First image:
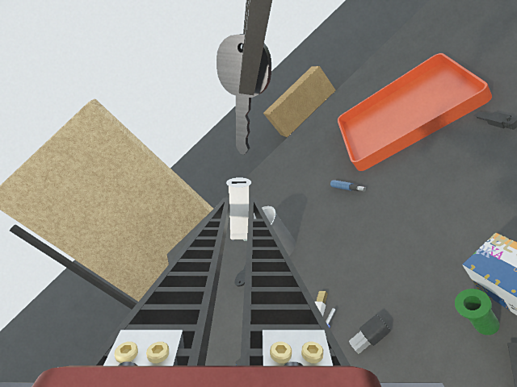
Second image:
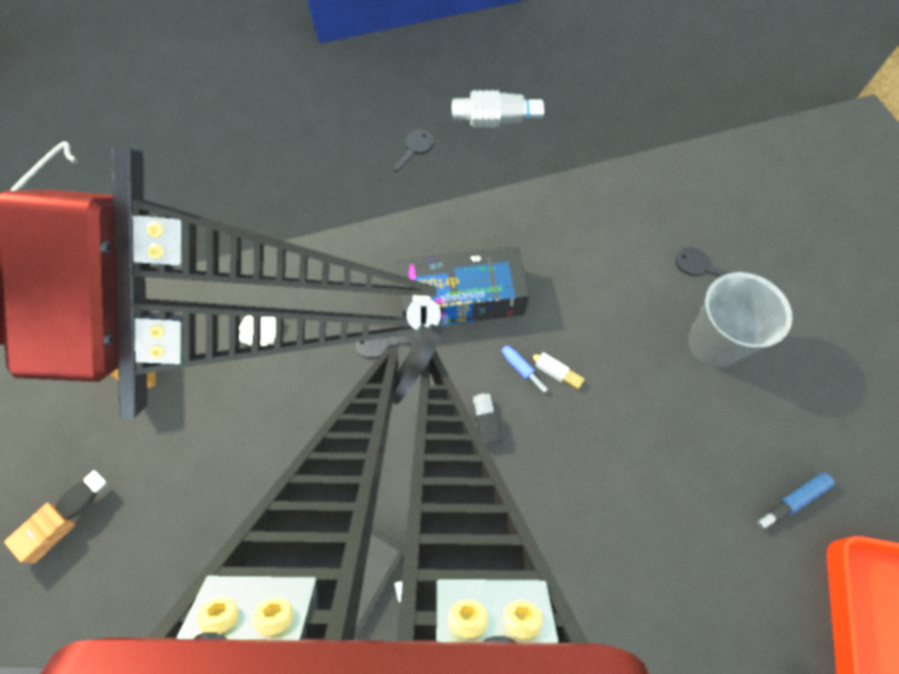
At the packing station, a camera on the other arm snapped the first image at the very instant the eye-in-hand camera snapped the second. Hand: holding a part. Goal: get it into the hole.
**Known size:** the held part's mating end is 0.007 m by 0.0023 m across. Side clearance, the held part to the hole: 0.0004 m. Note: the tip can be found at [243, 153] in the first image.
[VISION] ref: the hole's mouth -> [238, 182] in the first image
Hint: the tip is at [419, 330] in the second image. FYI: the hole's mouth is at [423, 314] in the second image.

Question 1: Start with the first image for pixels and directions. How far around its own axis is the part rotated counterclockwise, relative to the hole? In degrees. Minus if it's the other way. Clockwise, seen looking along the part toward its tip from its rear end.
-32.0

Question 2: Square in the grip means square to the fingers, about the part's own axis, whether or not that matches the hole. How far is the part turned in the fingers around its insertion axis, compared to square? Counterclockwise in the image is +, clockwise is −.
-32.0°

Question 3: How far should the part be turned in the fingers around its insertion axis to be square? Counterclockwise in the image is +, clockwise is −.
32.0°

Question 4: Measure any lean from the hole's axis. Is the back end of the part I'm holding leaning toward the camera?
Yes.

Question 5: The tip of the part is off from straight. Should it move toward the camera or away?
toward

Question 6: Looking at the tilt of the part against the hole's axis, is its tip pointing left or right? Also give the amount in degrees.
0.7° left

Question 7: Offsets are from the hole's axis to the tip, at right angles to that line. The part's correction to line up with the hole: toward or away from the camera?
Away

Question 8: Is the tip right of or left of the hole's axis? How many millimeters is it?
2.5 mm right
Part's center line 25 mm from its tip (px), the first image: [243, 103]
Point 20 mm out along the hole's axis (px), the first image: [238, 145]
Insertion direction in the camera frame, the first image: [0.00, 0.91, 0.41]
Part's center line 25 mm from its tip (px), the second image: [416, 348]
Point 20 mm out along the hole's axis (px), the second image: [426, 326]
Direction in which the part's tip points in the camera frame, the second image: [-0.01, -0.24, 0.97]
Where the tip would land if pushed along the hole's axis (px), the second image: [417, 320]
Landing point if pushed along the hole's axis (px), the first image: [243, 184]

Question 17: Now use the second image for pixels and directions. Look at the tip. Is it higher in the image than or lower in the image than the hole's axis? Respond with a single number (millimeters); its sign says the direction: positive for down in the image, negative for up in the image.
2.4

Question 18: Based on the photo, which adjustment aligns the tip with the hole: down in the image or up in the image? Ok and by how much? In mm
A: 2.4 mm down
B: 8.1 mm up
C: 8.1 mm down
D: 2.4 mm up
D

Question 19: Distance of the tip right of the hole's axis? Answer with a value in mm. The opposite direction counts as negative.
-2.4

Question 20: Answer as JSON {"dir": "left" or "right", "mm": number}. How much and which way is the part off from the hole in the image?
{"dir": "left", "mm": 2.4}
